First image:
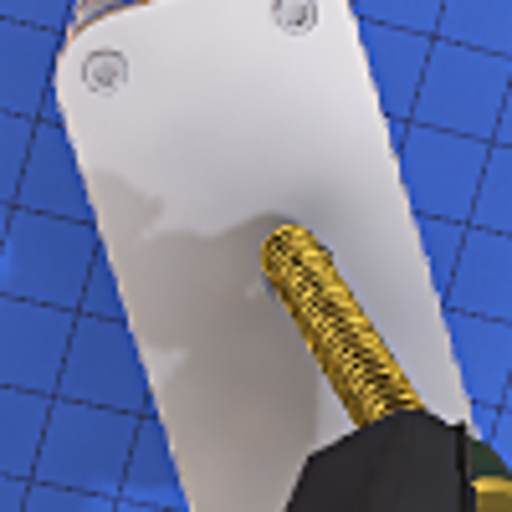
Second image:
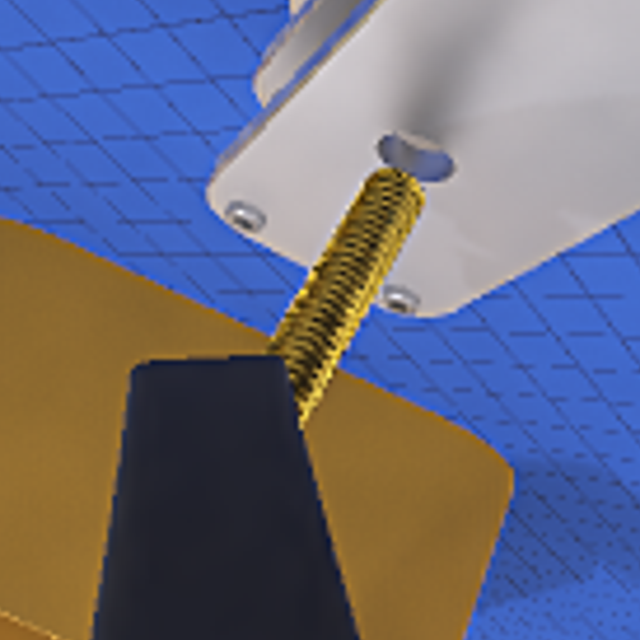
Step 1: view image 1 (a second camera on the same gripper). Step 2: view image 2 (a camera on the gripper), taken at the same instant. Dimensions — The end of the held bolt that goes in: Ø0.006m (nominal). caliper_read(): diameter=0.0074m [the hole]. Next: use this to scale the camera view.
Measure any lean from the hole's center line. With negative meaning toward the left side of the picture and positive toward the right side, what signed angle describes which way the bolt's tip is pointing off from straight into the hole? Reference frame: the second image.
+5°
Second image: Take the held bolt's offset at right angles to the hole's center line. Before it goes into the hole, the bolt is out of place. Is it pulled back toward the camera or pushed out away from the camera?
Pushed out
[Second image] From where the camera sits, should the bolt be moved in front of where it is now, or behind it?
in front
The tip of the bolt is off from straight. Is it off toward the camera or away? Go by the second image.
away
